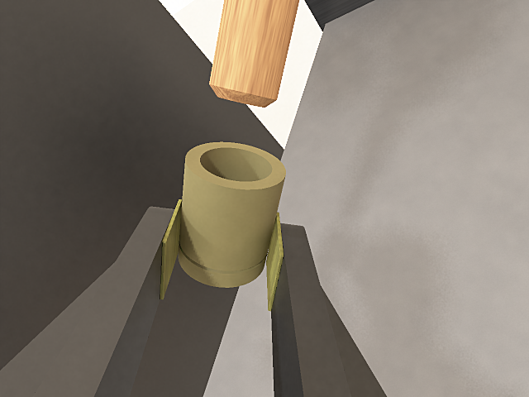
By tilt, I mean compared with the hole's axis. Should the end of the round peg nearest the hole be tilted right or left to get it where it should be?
right

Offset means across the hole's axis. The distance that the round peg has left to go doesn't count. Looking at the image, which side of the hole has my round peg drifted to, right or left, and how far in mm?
Left, 0.8 mm

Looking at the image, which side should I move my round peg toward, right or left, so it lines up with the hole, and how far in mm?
Right, 0.8 mm

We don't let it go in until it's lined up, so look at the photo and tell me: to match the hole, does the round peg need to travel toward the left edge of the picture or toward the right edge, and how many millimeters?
Toward the right edge, 0.8 mm

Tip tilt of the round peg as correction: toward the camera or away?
As correction, the tip should be tilted 15° away from the camera.
